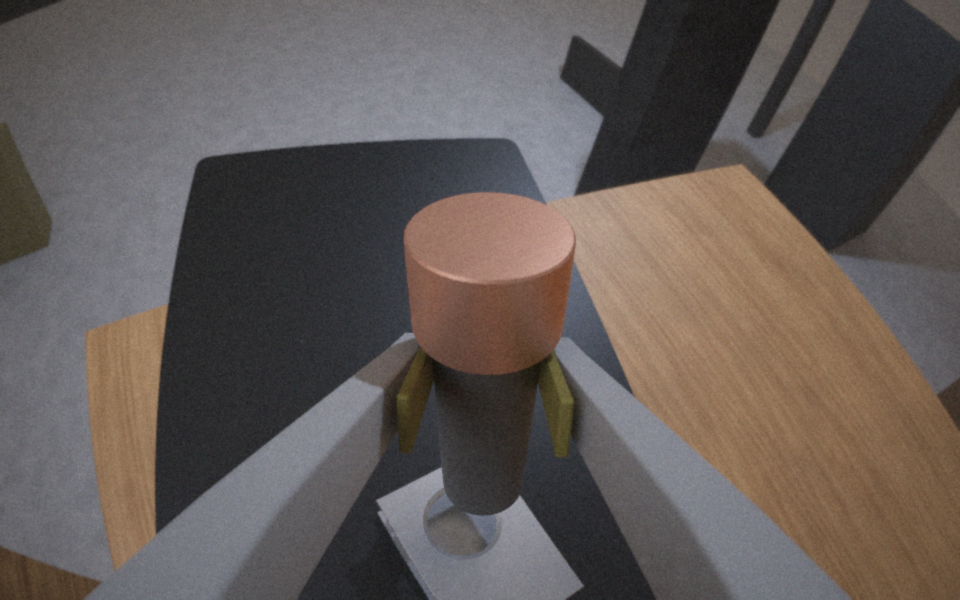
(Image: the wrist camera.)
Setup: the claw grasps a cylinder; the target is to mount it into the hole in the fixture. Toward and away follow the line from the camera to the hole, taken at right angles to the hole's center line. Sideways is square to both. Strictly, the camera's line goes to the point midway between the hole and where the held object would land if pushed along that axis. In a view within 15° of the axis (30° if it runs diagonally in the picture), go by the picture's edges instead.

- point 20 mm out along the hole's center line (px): (469, 510)
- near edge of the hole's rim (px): (445, 550)
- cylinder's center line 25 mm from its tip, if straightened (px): (497, 456)
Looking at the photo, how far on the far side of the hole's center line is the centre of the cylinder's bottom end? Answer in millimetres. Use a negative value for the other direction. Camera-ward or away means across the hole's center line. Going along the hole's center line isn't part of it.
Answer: +3.7
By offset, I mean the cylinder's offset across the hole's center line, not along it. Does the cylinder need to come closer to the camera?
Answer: Yes.
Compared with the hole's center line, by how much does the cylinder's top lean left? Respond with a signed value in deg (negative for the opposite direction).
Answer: +14
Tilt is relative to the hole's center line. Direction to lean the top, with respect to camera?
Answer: Toward the camera.
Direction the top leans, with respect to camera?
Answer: Away from the camera.
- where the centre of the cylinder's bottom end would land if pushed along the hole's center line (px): (464, 512)
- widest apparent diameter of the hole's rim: 70 px
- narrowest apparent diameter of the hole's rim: 66 px
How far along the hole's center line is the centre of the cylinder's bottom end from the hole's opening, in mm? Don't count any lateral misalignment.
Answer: Hard to tell when looking along the axis: roughly 40 to 63 mm. A look from the side would help.
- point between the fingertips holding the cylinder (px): (486, 357)
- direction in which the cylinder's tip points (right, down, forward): [-0.02, 0.77, 0.64]
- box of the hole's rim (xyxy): [427, 488, 497, 554]
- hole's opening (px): (462, 521)
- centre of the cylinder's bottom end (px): (483, 480)
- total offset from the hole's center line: 3.9 mm
